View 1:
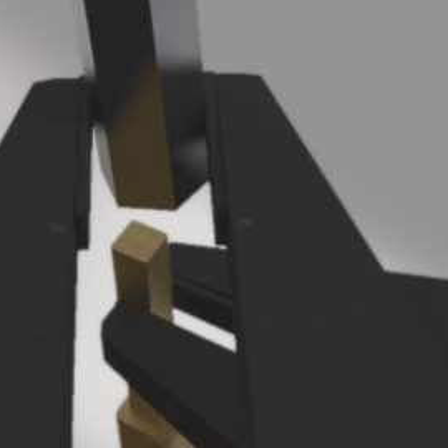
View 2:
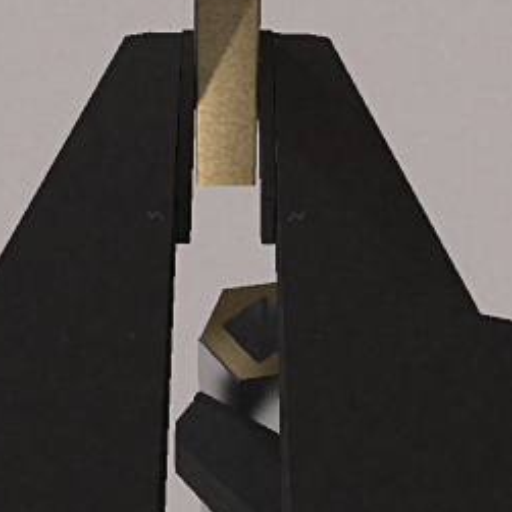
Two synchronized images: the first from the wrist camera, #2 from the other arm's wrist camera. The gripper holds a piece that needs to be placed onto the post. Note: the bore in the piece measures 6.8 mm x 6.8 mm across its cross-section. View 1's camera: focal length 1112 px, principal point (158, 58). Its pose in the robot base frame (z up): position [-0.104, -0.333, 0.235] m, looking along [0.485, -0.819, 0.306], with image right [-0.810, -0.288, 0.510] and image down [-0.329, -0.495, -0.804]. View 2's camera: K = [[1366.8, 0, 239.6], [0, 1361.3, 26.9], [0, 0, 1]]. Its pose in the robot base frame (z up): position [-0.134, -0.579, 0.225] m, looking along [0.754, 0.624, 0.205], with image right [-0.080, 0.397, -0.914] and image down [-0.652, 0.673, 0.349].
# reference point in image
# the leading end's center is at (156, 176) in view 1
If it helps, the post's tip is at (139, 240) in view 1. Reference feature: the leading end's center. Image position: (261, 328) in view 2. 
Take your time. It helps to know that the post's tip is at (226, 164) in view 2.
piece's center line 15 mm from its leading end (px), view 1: (144, 85)
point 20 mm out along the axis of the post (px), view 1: (129, 139)
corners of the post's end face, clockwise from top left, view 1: (132, 218), (169, 233), (146, 263), (109, 247)
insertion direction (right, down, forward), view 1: [0.05, 0.78, 0.62]
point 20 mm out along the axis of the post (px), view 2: (225, 281)
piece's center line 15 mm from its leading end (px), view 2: (259, 399)
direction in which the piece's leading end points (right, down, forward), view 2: [0.01, -0.73, -0.69]
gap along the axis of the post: 20 mm
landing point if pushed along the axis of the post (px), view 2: (266, 211)
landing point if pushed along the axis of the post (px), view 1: (164, 277)

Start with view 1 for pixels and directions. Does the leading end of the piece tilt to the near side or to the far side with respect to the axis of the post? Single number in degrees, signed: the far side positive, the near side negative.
-1.5

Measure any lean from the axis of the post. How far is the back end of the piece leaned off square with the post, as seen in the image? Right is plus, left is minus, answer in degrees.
-2.3°

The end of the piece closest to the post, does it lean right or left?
It leans right.

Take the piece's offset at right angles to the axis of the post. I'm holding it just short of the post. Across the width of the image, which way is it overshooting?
To the right.

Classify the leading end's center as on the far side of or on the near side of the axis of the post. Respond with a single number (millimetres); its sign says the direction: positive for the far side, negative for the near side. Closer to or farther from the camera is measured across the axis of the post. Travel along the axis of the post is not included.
-7
